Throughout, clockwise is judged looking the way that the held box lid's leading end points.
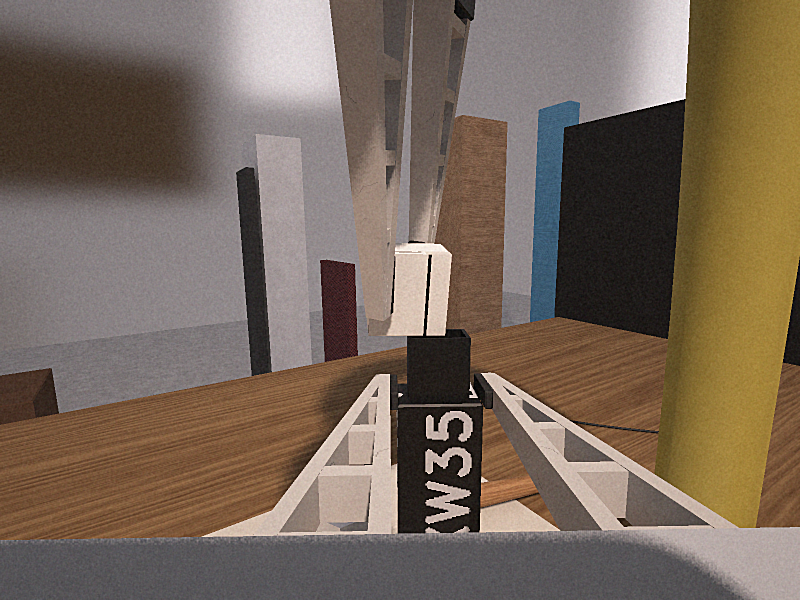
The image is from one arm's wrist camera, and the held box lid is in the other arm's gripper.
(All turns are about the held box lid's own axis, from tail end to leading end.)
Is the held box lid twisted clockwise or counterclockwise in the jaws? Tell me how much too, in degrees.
counterclockwise, 30.4°
